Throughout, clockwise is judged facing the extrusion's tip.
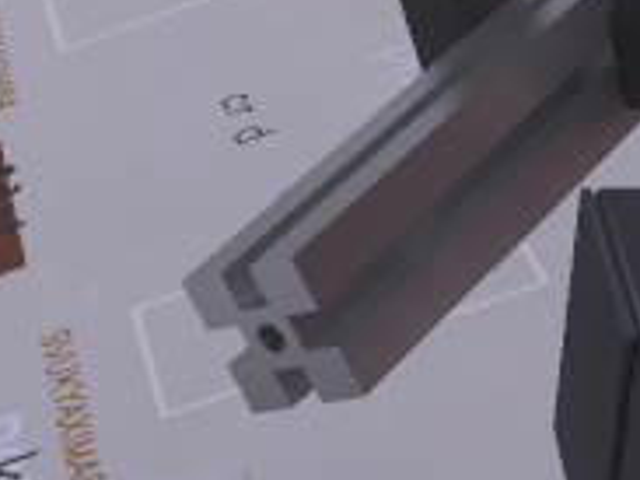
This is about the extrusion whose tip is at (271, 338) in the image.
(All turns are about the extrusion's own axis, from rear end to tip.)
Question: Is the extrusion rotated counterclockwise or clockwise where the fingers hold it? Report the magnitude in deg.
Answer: Counterclockwise, 18 degrees
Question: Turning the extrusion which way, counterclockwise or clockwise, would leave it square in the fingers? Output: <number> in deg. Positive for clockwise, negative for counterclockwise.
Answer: +18
